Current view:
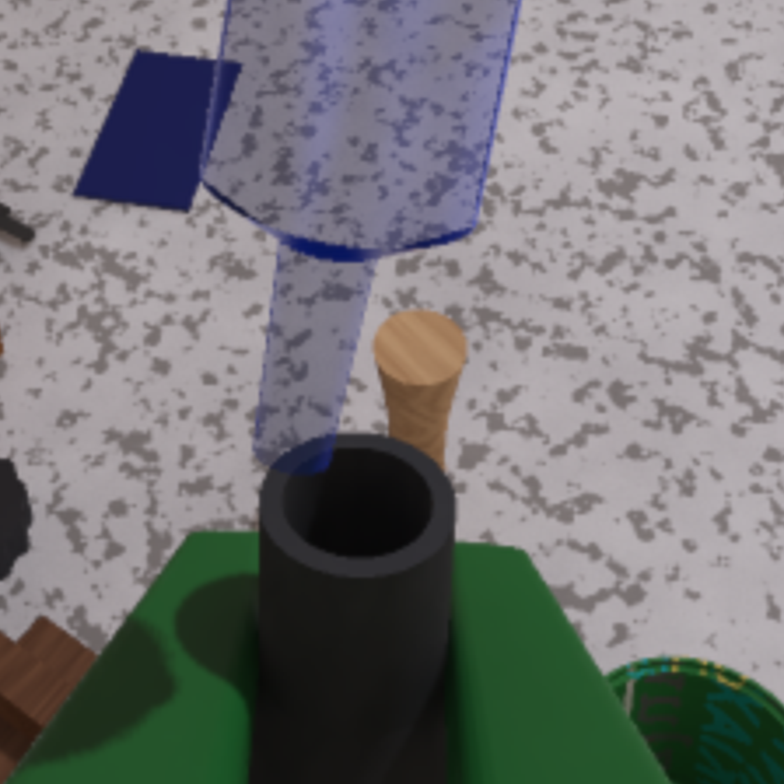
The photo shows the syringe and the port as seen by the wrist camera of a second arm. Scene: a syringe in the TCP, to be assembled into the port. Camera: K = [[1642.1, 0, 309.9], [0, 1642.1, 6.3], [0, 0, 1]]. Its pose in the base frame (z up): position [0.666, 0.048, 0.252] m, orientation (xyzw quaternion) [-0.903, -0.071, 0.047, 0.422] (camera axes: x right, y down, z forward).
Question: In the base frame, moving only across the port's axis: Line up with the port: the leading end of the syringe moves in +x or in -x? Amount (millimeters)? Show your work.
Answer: Move right ≈ 4.0 mm, along [0.99, 0.14, -0.03]
Move away from the camera ≈ 4.5 mm, along [-0.15, 0.97, -0.21]
x: 4.0 × 0.99 + 4.5 × -0.15 = 3.3 mm
Answer: 3.3 mm +x

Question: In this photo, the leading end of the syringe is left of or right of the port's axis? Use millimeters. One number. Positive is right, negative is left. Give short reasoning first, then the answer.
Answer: Leading end at (291, 454), port at (357, 500)
Gap along the axis ≈ 7.9 mm
Pushed straight in, it lands at (290, 554)
Its miss has a component of 66.0 px left
Scale that way ≈ 16.41 px/mm
Offset = 66.0 / 16.41 = 4.0 mm
Answer: -4.0

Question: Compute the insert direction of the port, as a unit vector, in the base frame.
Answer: [0.00, -0.21, -0.98]

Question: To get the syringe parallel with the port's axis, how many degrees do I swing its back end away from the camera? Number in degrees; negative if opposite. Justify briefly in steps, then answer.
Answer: If it were straight, the syringe would be seen about 47° from end-on
It's seen about 61° from end-on
Its back end leans 61 - 47 = 14° away from the camera, so its leading end points towards the camera
Answer: -14

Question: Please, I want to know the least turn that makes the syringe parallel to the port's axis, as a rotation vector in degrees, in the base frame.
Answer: [15, -6, 1]

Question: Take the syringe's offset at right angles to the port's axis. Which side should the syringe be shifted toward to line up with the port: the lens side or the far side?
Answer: the far side

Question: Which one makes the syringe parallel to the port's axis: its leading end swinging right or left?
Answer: right

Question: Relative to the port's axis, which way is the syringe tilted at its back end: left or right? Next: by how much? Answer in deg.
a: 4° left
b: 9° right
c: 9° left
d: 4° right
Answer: b

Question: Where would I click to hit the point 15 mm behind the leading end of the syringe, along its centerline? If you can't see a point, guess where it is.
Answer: (335, 211)

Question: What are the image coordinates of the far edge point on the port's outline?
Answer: (357, 447)

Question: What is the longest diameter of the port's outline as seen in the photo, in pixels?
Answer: 151

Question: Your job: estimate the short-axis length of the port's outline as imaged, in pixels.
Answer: 110

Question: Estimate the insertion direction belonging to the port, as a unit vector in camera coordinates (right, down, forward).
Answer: [-0.01, 0.88, 0.47]

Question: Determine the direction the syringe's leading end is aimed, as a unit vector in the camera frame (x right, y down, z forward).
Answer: [-0.16, 0.96, 0.23]

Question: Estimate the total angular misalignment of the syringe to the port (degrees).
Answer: 17
